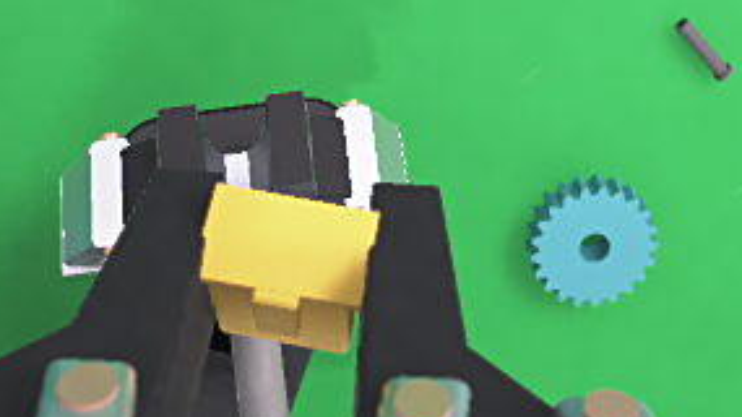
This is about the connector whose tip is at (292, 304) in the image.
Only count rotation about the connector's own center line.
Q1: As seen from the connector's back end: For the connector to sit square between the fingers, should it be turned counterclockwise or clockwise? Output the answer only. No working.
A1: counterclockwise
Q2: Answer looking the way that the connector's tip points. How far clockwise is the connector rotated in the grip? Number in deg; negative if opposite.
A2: 7
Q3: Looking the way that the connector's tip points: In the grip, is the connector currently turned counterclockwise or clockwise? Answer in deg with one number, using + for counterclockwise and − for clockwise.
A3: -7
